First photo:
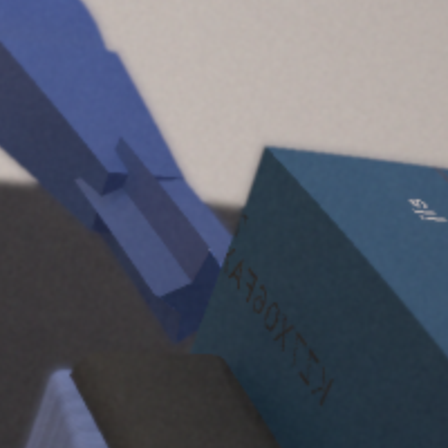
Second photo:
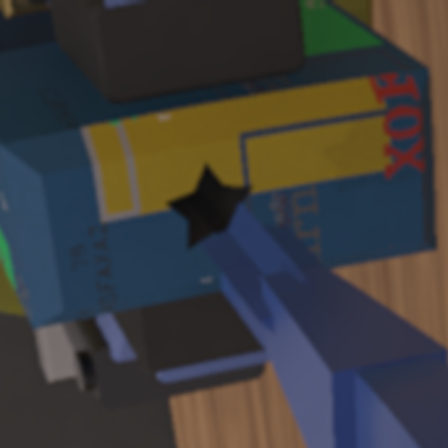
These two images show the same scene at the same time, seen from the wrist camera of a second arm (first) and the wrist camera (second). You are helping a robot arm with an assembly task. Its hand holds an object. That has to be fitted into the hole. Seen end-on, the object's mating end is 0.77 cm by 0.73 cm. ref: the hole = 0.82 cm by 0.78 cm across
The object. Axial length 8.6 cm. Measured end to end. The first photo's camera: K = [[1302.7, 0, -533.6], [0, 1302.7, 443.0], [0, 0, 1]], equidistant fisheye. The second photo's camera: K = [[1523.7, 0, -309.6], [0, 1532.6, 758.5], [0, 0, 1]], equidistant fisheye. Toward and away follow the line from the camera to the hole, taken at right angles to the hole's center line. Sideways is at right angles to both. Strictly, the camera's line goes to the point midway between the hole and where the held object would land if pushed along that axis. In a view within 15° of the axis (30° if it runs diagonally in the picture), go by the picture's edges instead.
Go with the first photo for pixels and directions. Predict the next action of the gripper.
It's lined up and straight, so guide it straight in.
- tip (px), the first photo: (208, 299)
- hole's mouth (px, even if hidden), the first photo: (267, 382)
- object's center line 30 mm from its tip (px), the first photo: (48, 89)
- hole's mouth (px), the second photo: (211, 208)
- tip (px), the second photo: (243, 246)
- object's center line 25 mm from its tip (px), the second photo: (363, 397)
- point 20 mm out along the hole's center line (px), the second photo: (293, 309)
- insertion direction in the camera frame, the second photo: [-0.02, -0.67, 0.75]
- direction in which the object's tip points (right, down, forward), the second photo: [-0.03, -0.67, 0.74]
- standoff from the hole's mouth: 8.5 mm
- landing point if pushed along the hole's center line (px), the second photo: (211, 207)
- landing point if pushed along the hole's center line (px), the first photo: (265, 382)
